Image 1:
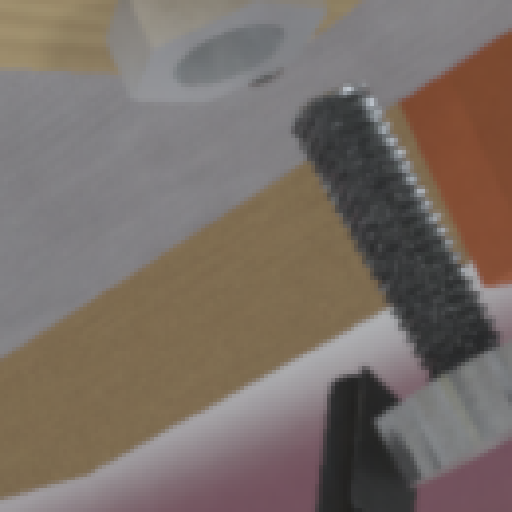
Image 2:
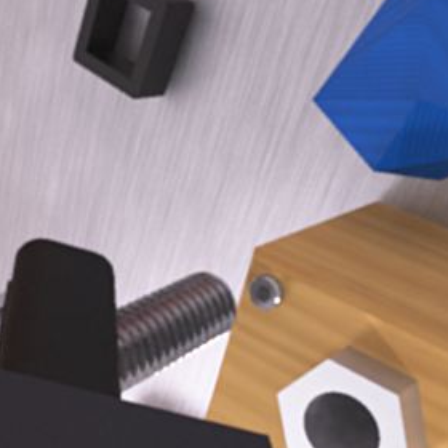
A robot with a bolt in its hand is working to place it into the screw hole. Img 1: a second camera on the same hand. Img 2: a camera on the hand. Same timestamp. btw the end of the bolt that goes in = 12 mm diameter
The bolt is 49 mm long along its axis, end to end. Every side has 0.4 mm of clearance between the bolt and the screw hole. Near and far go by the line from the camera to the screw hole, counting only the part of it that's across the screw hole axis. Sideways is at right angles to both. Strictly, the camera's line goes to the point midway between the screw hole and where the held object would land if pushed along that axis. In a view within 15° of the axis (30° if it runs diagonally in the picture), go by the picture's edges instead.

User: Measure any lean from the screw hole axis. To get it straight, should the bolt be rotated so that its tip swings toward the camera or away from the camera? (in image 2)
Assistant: Away from the camera

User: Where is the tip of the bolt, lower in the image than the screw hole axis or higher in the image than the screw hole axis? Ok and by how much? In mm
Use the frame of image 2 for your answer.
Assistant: Higher, 28.3 mm

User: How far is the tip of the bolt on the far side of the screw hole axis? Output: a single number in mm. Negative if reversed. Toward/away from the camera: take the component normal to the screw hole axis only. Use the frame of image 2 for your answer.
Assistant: 8.3
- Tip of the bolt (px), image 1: [328, 106]
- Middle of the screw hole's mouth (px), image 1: [230, 55]
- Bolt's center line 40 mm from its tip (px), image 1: [474, 375]
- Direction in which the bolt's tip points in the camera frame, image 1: [-0.48, -0.88, 0.05]
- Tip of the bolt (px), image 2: [209, 303]
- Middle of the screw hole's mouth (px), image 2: [340, 430]
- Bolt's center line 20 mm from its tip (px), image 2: [131, 344]
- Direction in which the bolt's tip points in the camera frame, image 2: [0.69, -0.35, 0.63]
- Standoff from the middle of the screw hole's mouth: 0.5 mm
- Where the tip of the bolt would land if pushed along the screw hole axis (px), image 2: [211, 303]
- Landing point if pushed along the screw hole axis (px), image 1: [327, 102]

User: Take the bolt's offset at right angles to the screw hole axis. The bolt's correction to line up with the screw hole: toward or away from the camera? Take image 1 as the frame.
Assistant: Toward

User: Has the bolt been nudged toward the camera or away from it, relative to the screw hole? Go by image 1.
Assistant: Away from it

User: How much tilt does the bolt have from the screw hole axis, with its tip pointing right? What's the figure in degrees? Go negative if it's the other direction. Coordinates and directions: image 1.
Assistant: -4

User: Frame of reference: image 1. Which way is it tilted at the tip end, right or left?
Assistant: left
